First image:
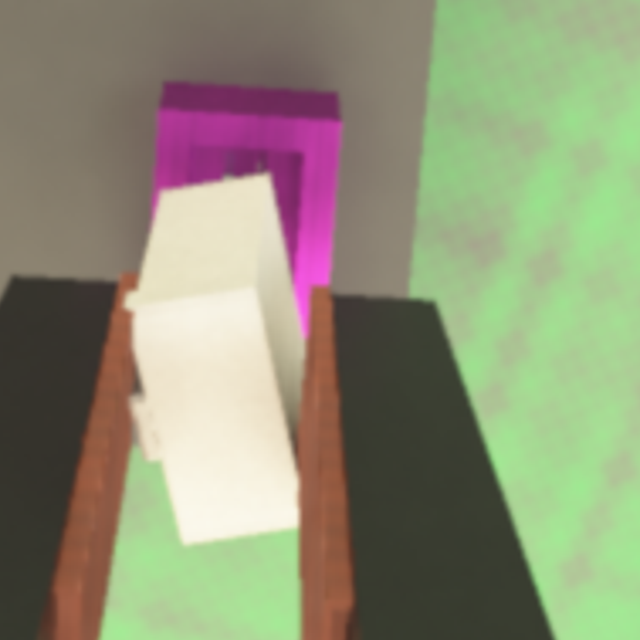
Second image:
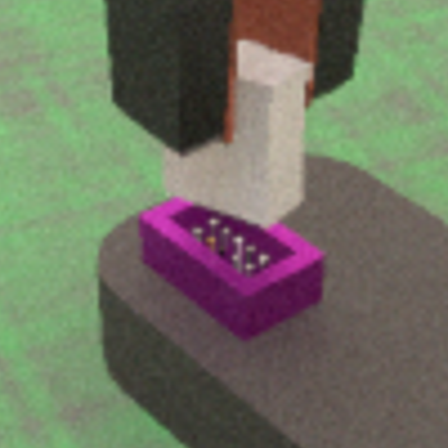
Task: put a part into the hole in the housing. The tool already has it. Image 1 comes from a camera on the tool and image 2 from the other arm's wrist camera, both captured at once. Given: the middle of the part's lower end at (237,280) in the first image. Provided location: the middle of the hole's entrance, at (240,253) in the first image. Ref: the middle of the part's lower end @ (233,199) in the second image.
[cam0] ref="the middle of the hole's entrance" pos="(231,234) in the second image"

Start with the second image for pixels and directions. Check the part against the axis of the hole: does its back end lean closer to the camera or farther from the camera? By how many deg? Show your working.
Leading end at (233,199)
10 mm back along its center line: (231,125)
If it were straight, that would be at (234,129)
The difference has a component of 4.6 px farther from the camera
At about 4.57 px/mm, that's 4.6 / 4.57 = 1.0 mm
Its back end leans asin(1.0 / 10) = 6° that way, so its leading end points closer to the camera
Final answer: farther, 6°

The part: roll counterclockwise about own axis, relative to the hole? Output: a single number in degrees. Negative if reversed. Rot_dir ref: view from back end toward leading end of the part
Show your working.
Across its leading end, its midline runs from (182,182) to (285,216)
Matched to the hole, that would run from (193,176) to (274,223)
So it's rolled about 15° counterclockwise
Final answer: 15

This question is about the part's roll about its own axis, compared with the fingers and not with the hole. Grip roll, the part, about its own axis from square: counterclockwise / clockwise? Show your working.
Across its leading end, its midline runs from (182,182) to (285,216)
Square in the fingers, that would run from (193,176) to (274,223)
So it's rolled about 15° counterclockwise
Final answer: counterclockwise
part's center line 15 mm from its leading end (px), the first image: (222,389)
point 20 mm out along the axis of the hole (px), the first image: (234,367)
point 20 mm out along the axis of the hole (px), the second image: (234,95)
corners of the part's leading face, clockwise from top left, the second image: (164,194), (200,170), (301,204), (268,229)
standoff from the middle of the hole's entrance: 5.4 mm
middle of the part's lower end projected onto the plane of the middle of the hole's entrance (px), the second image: (232,234)
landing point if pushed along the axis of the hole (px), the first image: (239,252)
